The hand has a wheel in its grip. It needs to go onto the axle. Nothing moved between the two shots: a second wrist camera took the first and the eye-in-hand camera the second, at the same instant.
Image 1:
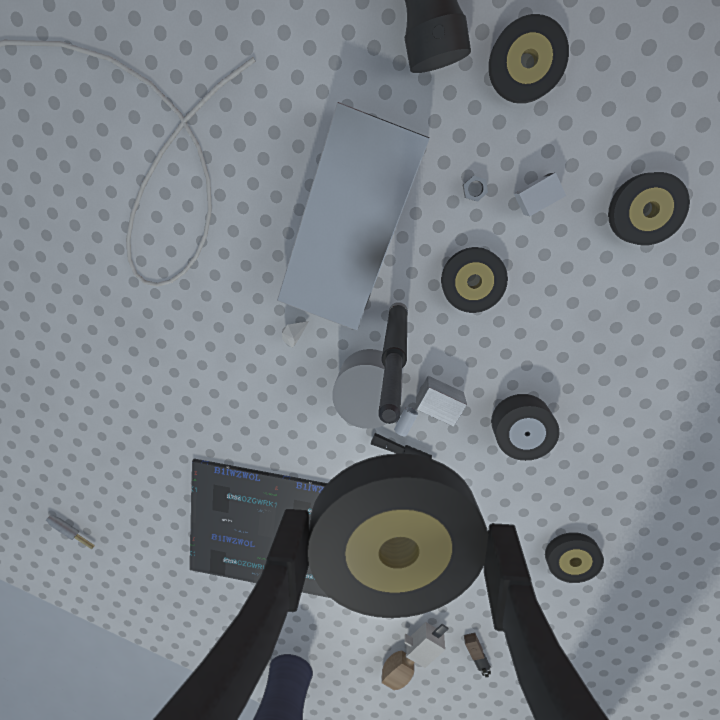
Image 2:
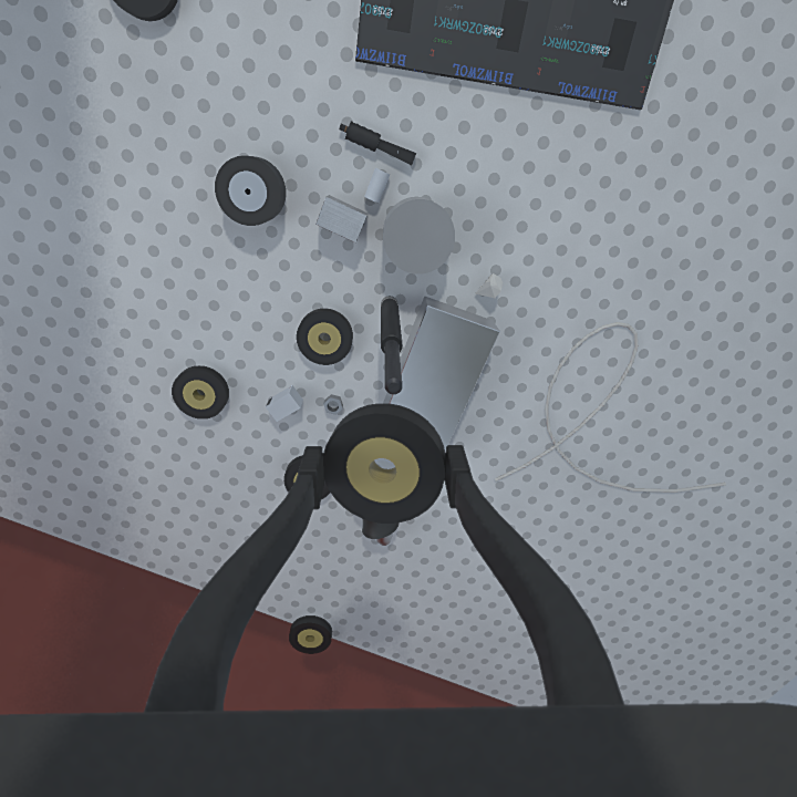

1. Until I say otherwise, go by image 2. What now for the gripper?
Tilt the wheel's tail end 9 degrees right and 3 degrees away from the camera, pivoting on its leading end. Shift the wheel 3.4 mm right and 0.9 mm towards the camera. Then guide it straight on.
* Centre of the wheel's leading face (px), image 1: (393, 522)
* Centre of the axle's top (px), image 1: (389, 415)
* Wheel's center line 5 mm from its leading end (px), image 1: (396, 537)
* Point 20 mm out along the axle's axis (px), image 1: (386, 444)
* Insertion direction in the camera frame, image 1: [0.11, -0.33, 0.94]
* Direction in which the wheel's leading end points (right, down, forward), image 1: [-0.04, -0.38, 0.93]
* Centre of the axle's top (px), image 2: (393, 387)
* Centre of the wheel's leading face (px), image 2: (386, 457)
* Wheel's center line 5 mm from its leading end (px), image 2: (384, 464)
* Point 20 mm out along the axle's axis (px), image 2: (394, 406)
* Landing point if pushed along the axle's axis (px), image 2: (385, 389)
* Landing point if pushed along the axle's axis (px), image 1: (398, 413)
